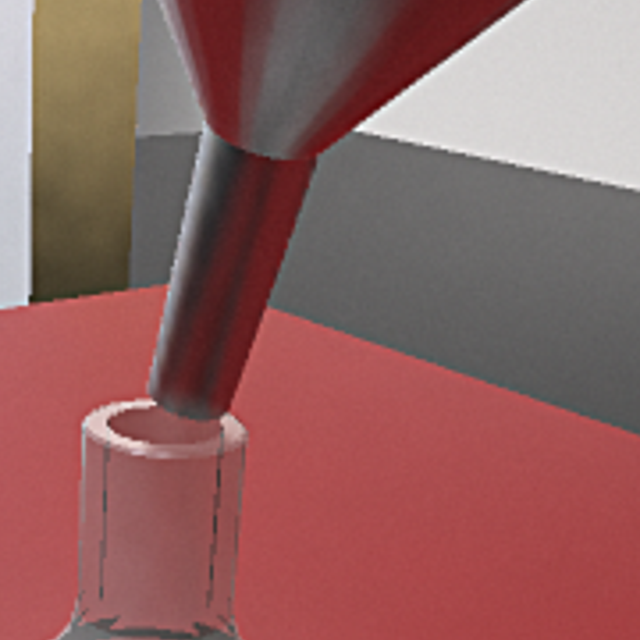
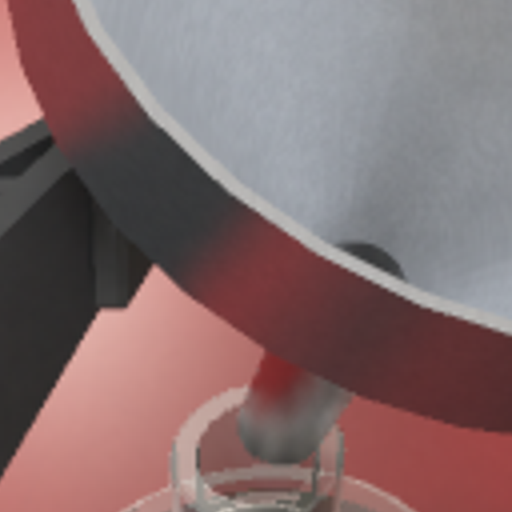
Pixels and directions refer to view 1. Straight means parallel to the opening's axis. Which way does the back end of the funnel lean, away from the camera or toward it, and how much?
Toward the camera, 12 degrees.
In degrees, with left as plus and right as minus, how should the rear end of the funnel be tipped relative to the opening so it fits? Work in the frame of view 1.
+11°
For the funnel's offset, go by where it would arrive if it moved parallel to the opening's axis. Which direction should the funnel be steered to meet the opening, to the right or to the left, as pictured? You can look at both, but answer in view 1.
It should be steered to the left.
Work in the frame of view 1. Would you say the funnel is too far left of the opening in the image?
No
